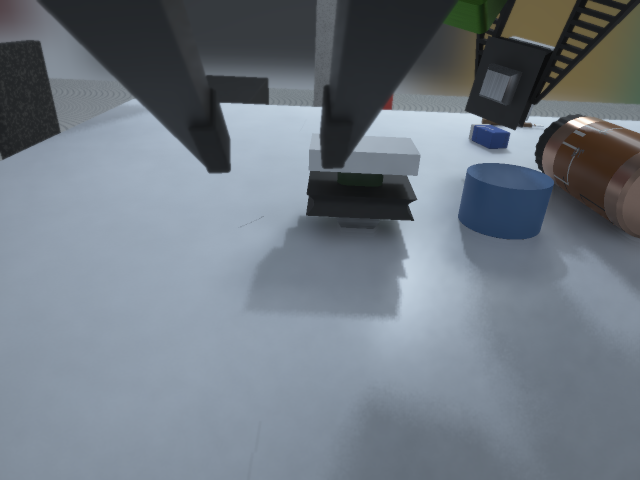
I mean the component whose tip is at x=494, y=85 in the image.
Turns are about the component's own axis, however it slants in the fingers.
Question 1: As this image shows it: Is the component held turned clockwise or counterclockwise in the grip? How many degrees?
4.4° counterclockwise
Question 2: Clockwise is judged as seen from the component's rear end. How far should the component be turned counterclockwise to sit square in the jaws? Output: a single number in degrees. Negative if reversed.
4.4
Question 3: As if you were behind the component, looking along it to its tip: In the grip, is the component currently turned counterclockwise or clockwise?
clockwise
